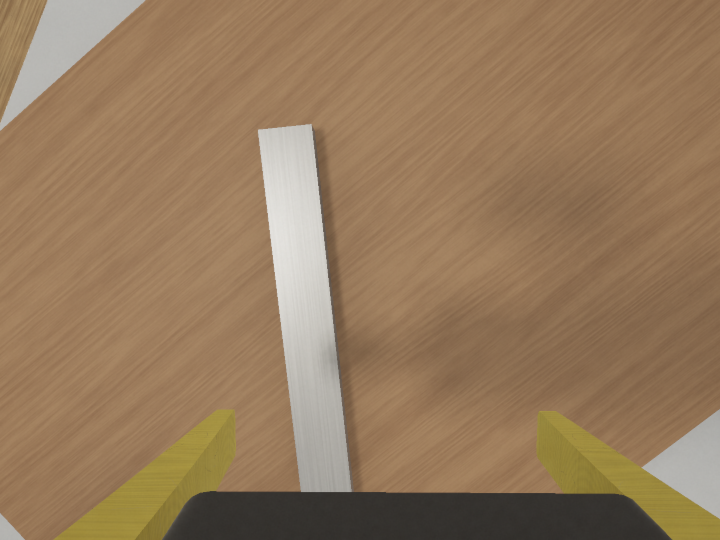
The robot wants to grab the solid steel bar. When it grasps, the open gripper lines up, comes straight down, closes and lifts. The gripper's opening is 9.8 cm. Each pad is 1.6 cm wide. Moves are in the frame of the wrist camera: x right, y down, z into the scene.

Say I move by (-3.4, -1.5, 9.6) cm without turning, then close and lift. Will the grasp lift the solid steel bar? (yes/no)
yes

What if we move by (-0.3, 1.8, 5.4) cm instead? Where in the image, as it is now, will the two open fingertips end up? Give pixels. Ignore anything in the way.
(261, 430) and (483, 431)

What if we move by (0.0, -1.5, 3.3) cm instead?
(257, 364) and (505, 365)

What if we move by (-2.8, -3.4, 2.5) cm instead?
(177, 318) and (436, 319)
